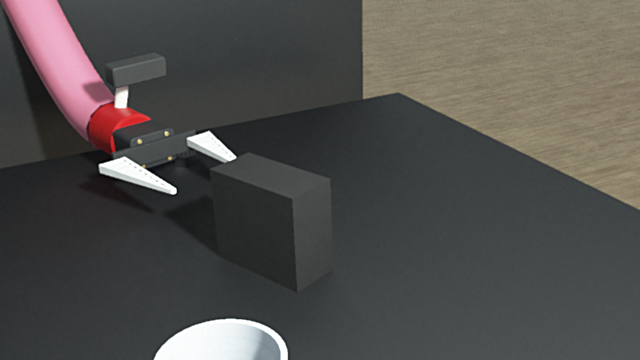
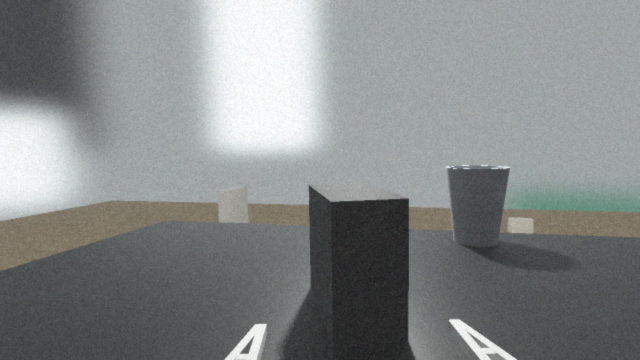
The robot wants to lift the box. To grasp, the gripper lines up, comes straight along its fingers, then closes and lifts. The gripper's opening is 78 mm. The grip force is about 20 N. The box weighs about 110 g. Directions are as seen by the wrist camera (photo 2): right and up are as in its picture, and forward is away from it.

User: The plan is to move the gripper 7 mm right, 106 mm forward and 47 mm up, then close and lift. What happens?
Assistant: It's held firmly, and lifts cleanly.

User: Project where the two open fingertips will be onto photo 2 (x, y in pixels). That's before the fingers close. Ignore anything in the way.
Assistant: (297, 203) and (406, 201)

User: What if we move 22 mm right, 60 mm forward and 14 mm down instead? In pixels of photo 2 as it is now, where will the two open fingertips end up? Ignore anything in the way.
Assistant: (318, 311) and (450, 307)

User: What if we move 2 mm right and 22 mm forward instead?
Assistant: (277, 310) and (436, 307)

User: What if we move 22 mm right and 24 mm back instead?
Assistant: (317, 356) and (531, 350)

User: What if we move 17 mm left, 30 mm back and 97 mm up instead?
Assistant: (204, 82) and (429, 79)

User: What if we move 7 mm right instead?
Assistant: (282, 328) and (464, 324)
